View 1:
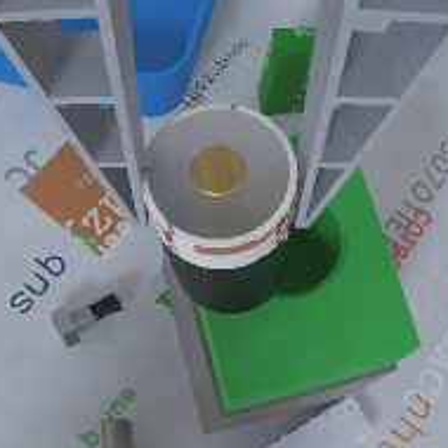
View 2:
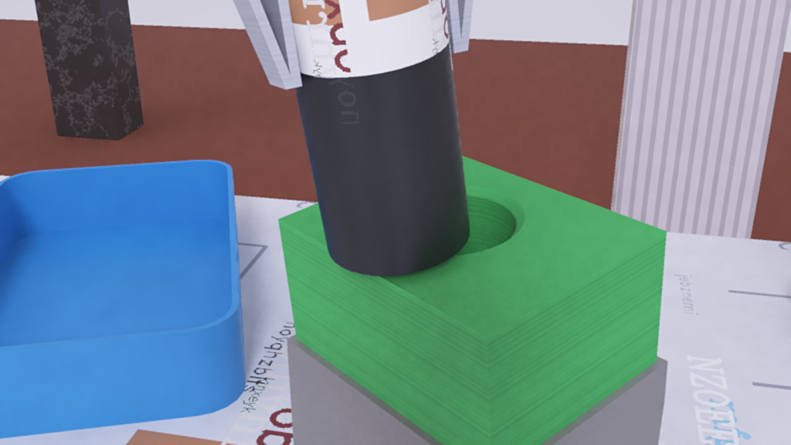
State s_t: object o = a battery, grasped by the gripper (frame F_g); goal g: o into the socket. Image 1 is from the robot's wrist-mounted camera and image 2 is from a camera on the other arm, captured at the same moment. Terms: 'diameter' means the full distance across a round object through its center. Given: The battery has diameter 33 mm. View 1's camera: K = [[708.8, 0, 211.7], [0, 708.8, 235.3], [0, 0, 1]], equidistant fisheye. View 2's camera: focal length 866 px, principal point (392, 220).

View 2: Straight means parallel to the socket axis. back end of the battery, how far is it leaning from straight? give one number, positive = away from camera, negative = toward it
-2°
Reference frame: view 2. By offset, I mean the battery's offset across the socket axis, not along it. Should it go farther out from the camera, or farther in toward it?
Farther out from the camera, 13.9 mm.
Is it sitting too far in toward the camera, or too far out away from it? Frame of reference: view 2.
Too far in toward the camera
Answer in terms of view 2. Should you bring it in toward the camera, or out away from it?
Out away from it
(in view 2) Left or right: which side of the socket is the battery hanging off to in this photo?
left
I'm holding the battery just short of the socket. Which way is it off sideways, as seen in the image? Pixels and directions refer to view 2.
Left.
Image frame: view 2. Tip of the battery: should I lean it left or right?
Left.
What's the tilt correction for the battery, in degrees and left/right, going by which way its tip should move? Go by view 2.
4° left
